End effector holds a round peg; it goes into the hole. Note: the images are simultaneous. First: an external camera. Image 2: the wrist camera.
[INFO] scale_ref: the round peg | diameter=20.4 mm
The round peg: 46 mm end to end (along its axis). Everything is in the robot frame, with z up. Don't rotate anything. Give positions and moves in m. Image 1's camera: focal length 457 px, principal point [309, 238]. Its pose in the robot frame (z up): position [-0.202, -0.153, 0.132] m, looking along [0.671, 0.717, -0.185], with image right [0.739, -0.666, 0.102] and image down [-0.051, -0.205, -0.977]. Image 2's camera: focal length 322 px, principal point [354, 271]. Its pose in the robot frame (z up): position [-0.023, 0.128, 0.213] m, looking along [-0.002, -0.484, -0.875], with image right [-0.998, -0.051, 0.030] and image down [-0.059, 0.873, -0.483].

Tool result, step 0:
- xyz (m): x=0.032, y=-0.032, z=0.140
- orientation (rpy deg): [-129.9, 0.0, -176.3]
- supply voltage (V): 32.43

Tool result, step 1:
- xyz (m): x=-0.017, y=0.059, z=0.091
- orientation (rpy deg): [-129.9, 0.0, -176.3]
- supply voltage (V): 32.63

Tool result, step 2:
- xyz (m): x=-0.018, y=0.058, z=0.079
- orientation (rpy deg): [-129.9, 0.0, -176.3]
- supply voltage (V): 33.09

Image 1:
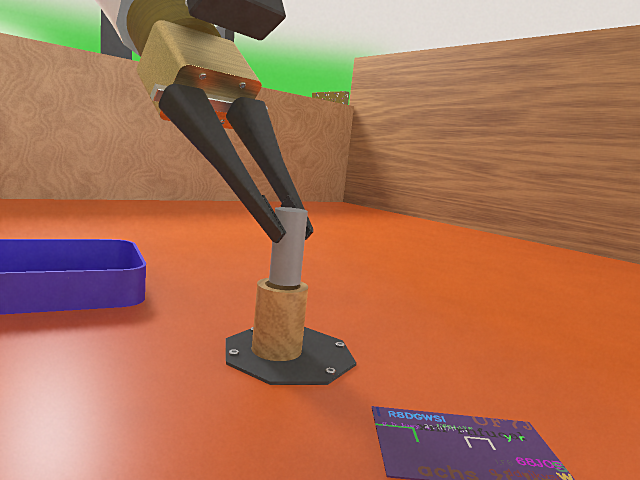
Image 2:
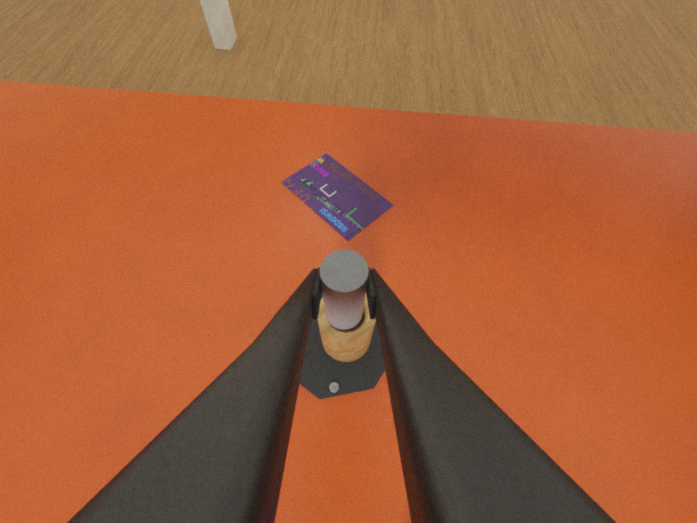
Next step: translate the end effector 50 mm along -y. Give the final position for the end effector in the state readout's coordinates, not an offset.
x=-0.018, y=0.008, z=0.079
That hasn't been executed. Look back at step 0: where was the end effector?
x=0.032, y=-0.032, z=0.140
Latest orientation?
[-129.9, 0.0, -176.3]
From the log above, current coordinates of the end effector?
x=-0.018, y=0.058, z=0.079
